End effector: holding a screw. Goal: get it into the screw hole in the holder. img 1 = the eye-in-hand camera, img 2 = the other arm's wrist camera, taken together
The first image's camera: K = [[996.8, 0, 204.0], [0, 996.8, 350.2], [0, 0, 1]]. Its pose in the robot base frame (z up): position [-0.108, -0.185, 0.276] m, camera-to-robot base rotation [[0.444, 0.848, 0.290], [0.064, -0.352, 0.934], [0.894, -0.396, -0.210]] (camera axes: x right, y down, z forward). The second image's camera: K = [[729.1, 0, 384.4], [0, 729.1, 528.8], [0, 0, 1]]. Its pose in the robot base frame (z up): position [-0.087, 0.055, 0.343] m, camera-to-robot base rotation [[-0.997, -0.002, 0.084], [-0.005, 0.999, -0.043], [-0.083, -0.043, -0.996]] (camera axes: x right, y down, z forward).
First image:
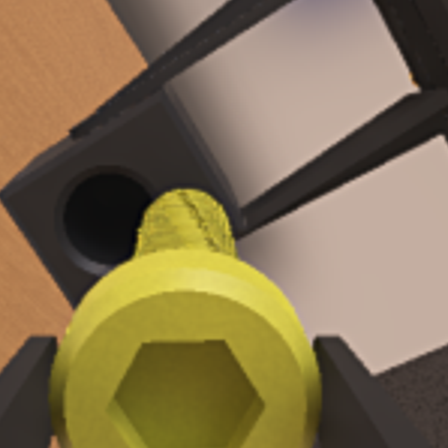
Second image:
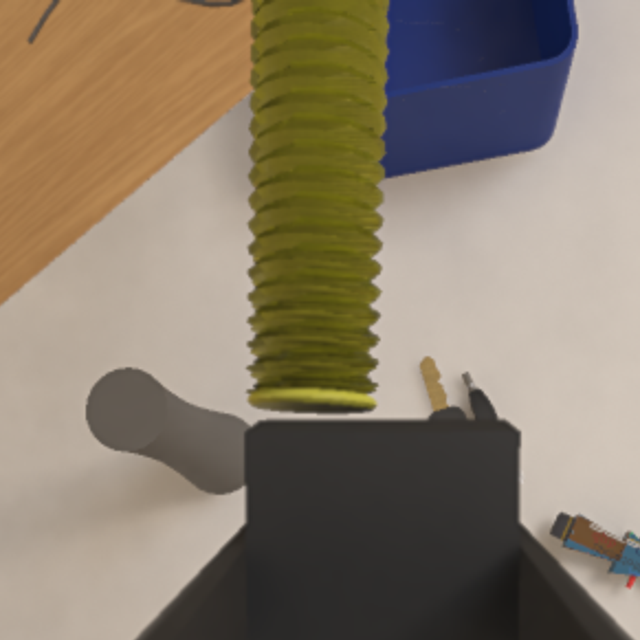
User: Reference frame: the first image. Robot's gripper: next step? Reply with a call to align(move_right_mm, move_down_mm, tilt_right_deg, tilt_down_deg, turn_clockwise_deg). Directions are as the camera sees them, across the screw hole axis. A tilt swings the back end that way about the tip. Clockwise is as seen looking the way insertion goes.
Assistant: align(-16.9, -2.0, 1, 1, 0)
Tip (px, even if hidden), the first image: [185, 232]
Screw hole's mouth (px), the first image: [110, 221]
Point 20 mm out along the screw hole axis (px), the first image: [104, 239]
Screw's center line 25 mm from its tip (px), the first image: [185, 253]
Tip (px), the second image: [312, 408]
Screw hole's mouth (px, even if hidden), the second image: [383, 431]
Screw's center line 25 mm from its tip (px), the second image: [316, 237]
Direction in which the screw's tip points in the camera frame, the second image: [-0.03, 1.00, 0.07]
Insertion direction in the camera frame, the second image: [0.00, 1.00, 0.07]
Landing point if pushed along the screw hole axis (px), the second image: [312, 425]
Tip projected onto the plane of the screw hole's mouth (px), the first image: [185, 229]
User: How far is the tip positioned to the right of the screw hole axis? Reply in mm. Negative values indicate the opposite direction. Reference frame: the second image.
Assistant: -11.1
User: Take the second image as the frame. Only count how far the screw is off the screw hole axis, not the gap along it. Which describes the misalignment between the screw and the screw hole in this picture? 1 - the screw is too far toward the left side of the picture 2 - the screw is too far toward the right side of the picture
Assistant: 1
